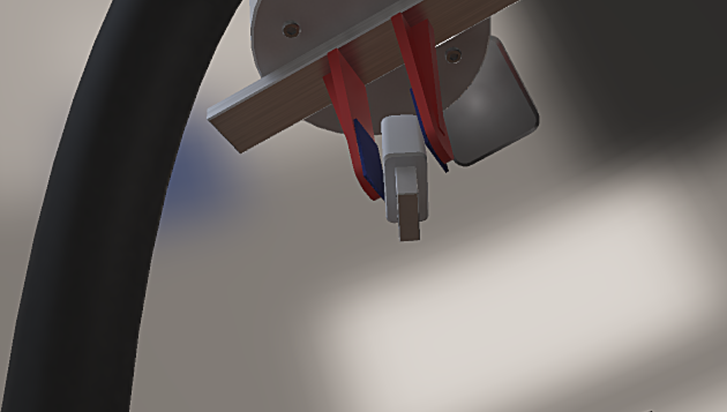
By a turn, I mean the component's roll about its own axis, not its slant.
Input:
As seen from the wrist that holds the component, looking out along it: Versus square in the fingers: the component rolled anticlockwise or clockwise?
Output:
Anticlockwise
